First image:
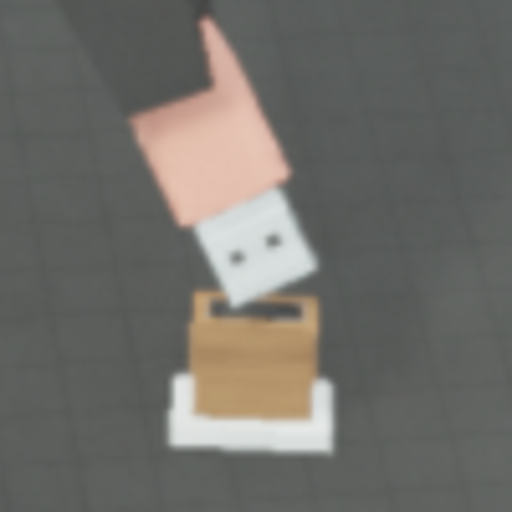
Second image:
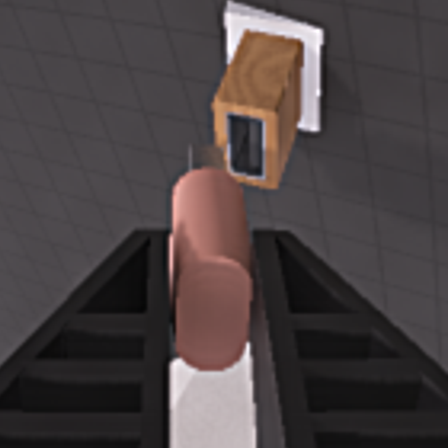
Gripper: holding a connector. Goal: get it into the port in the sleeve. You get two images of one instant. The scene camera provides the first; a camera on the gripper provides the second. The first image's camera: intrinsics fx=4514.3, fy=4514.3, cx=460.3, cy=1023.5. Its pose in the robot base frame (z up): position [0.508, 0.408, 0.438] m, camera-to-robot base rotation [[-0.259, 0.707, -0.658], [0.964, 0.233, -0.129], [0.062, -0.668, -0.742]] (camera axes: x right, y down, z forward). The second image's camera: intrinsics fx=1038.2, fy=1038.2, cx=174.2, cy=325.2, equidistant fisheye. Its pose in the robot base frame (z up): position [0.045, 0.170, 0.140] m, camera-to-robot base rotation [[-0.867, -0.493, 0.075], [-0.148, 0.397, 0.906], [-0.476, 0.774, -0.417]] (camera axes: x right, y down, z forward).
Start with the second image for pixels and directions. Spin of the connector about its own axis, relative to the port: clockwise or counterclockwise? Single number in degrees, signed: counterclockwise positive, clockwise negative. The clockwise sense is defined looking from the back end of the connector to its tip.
-1.7
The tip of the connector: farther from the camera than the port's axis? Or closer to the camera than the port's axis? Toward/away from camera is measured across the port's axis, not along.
Farther
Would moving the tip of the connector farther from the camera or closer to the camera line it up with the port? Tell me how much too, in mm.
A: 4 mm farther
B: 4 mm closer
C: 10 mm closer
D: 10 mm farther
B
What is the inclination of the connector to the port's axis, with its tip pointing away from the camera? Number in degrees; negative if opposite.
33.2
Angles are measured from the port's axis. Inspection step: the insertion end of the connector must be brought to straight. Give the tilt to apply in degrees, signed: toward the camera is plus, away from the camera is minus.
33.2°
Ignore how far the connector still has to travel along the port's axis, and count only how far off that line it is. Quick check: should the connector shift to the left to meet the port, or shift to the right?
It should shift to the right.
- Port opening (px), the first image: [255, 310]
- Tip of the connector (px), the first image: [276, 286]
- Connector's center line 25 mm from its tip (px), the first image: [191, 109]
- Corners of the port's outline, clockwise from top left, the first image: [209, 299], [302, 304], [301, 321], [208, 317]
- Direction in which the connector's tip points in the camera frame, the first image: [0.42, 0.86, 0.28]
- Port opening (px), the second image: [246, 146]
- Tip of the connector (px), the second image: [204, 186]
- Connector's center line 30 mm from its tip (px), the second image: [211, 295]
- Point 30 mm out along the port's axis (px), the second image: [176, 332]
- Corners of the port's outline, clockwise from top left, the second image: [227, 112], [262, 119], [263, 178], [231, 171]
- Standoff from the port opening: 6 mm
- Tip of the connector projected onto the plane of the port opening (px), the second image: [217, 153]
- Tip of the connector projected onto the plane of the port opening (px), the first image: [274, 327]
